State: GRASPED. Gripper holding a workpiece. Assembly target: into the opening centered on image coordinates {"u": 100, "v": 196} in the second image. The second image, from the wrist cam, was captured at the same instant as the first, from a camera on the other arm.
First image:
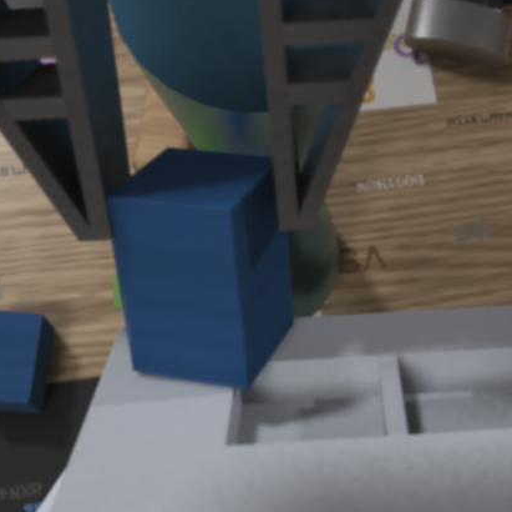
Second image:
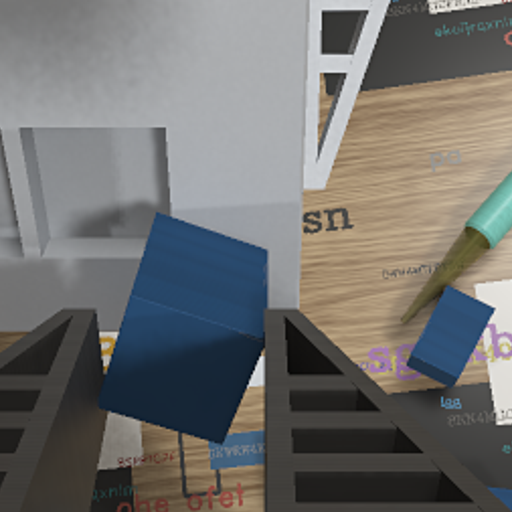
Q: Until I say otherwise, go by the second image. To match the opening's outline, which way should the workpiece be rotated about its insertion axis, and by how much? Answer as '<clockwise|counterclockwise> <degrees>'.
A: counterclockwise 20
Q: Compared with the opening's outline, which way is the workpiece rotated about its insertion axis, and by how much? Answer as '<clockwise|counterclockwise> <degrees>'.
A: clockwise 20
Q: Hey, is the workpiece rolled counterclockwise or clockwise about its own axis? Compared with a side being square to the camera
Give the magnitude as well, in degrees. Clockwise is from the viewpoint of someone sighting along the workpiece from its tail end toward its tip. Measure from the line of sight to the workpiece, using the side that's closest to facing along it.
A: clockwise, 9 degrees
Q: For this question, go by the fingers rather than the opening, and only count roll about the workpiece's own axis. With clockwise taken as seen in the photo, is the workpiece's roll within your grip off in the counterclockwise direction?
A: No
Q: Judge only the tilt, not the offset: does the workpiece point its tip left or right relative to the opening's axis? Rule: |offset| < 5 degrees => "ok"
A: ok
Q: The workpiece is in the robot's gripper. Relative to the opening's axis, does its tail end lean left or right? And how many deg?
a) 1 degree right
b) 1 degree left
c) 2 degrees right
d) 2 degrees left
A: d
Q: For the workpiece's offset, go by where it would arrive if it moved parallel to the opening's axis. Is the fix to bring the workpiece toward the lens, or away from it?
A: Toward the lens, 8.9 mm.
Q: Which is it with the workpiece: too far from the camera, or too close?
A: Too far from the camera, 8.9 mm.
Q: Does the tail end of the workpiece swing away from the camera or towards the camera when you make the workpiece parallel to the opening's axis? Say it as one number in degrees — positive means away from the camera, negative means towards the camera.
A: 3
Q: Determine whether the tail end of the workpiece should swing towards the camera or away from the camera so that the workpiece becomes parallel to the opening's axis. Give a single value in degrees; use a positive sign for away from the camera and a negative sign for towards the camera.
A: 3
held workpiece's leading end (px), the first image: (216, 347)
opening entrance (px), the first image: (307, 397)
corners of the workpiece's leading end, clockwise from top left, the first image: (188, 309), (294, 324), (248, 391), (133, 371)
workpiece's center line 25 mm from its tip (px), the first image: (196, 178)
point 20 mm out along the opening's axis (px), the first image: (295, 251)
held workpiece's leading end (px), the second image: (195, 280)
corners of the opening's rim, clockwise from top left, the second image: (18, 127), (165, 127), (174, 258), (41, 258)
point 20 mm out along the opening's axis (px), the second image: (74, 267)
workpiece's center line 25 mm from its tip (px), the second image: (179, 373)
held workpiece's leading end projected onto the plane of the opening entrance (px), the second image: (195, 277)
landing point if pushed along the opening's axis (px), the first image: (217, 353)
